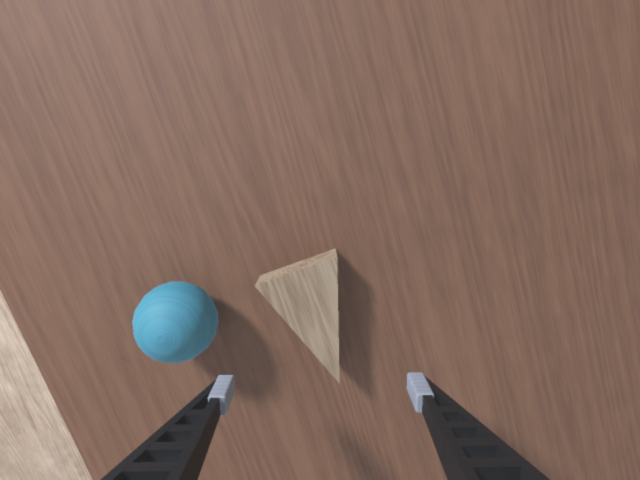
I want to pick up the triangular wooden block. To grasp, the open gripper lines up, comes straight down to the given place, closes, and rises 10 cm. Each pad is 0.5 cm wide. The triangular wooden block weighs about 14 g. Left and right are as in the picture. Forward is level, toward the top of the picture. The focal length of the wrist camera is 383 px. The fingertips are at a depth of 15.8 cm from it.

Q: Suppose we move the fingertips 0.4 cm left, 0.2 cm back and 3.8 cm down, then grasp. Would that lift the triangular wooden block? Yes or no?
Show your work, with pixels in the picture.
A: Open fingertips: (243, 346) and (382, 344)
Their height above the table: 0.8 cm
Way in: clear.
The fingers overlap it by 1.0 cm from their tips.
Width at the pads: 1.3 cm
Once gripped, the pads press on it about 20° from head-on.
Weight: about 14 g
Center of mass: (311, 303), 2.4 cm horizontally from the middle of where it's gripped
The pads can hold that.
Answer: Yes
